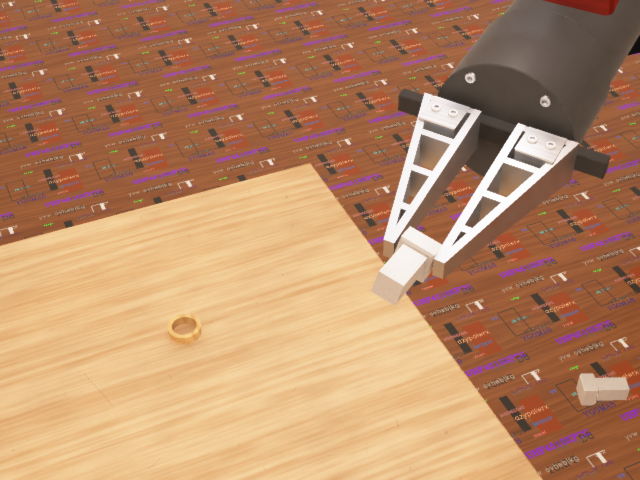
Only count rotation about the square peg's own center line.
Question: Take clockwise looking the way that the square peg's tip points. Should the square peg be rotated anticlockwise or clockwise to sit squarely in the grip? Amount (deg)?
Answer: Clockwise, 11 degrees
